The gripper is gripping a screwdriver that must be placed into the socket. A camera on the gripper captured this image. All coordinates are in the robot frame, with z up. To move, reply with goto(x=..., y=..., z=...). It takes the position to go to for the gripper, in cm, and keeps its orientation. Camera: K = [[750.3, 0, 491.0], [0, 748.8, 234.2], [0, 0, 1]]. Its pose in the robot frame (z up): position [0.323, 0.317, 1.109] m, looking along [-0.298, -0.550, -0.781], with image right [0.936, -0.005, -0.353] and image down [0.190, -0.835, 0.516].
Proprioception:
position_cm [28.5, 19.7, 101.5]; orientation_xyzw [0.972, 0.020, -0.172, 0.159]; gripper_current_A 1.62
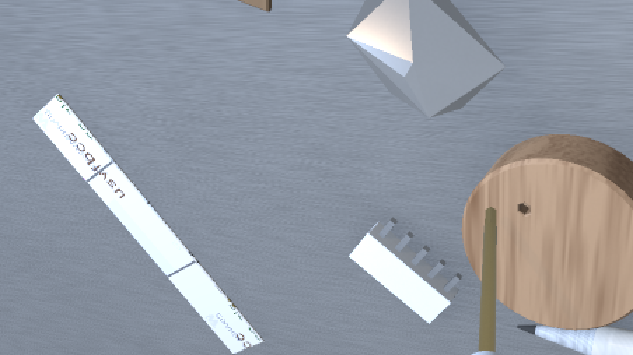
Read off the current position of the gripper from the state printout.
[28.5, 19.7, 101.5]
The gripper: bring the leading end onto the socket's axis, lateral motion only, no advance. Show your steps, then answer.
Now at [28.5, 19.7, 101.5]
Move by [0.9, -0.1, 0.0]
x: 28.5 + 0.9 = 29.4
y: 19.7 - 0.1 = 19.6
z: 101.5 + 0.0 = 101.5
Answer: goto(x=29.4, y=19.6, z=101.5)
